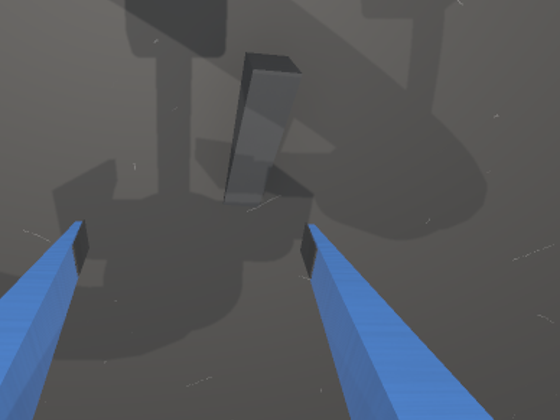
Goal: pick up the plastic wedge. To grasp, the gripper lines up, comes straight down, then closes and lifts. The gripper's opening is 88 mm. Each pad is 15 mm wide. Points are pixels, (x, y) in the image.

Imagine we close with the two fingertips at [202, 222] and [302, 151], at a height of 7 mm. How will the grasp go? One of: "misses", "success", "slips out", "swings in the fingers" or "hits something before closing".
slips out
